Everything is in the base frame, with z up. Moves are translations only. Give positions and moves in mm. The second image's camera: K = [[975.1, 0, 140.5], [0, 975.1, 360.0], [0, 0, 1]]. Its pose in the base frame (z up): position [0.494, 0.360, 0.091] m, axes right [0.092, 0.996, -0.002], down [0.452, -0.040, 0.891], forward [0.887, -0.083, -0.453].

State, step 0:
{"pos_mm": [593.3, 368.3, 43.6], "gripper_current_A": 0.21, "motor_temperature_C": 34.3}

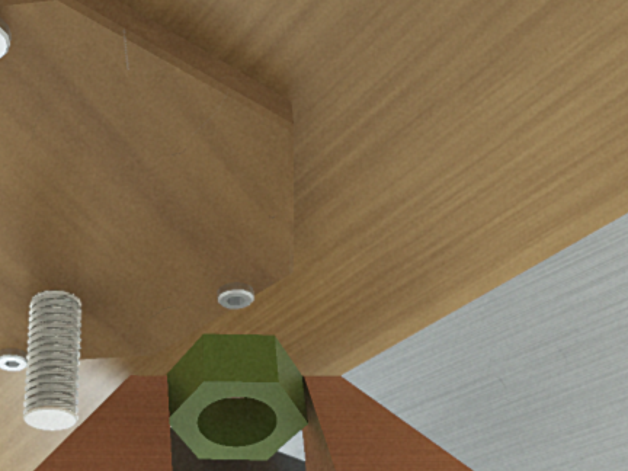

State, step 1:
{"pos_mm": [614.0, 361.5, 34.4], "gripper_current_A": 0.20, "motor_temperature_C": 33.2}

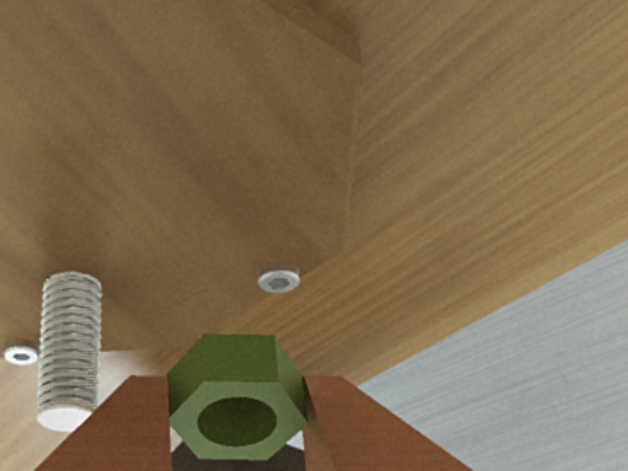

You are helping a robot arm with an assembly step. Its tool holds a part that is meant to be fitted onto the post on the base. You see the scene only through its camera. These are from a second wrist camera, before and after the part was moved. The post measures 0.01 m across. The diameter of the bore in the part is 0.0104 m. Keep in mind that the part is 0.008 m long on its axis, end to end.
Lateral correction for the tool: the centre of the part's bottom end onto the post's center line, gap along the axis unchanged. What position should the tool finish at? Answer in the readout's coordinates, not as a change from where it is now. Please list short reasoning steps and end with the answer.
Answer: Now at [614.0, 361.5, 34.4]
Move by [18.9, -26.1, 0.0]
x: 614.0 + 18.9 = 632.9
y: 361.5 - 26.1 = 335.4
z: 34.4 + 0.0 = 34.4
=> [632.9, 335.4, 34.4]

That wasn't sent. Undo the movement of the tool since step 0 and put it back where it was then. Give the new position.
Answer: [593.3, 368.3, 43.6]

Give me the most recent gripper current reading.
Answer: 0.20 A
